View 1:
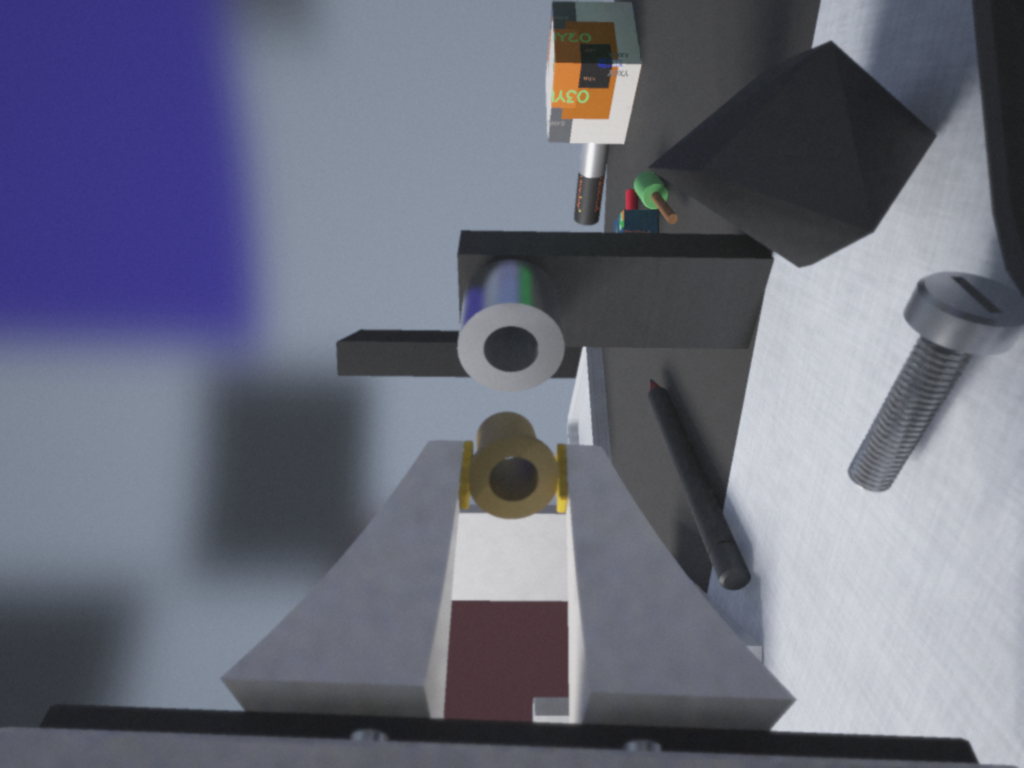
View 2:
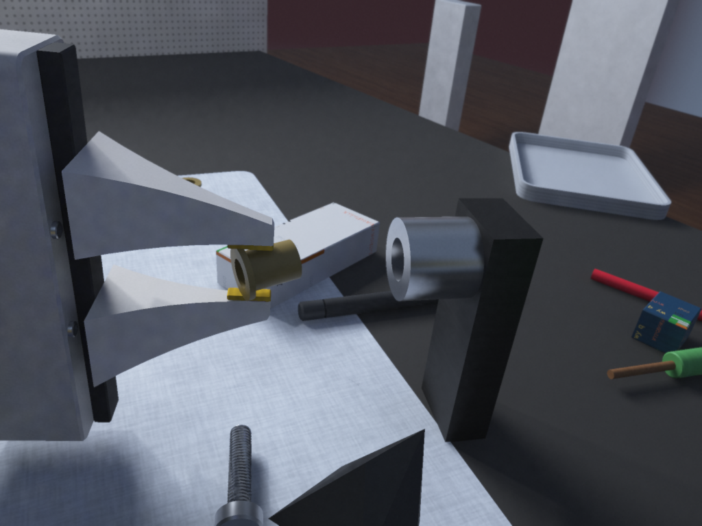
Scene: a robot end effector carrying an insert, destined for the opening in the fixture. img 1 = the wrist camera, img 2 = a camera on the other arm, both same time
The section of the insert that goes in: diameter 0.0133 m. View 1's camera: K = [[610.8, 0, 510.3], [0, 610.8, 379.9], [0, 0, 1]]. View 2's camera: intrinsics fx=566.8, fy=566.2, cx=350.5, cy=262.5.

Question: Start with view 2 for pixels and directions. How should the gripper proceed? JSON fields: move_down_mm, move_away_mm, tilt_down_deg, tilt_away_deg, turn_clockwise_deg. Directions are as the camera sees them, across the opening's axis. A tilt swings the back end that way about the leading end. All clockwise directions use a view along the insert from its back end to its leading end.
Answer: {"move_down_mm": 1.1, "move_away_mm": 0.8, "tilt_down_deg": -13, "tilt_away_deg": 12, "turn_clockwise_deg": 0}
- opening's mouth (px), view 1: (511, 349)
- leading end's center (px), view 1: (505, 439)
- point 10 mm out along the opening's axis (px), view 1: (511, 371)
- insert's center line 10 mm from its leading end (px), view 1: (510, 459)
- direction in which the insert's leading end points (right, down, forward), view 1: [-0.10, -0.33, 0.94]
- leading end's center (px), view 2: (293, 259)
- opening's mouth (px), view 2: (397, 259)
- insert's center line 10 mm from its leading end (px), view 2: (265, 266)
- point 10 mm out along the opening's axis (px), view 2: (369, 260)
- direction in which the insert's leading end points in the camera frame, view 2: [0.88, -0.25, 0.40]
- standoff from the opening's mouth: 36 mm
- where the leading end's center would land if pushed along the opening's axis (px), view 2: (398, 256)
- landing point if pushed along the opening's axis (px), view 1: (506, 349)

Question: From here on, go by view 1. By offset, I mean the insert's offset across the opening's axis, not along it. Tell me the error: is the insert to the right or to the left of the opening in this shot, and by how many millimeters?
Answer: To the left, 1 millimeter
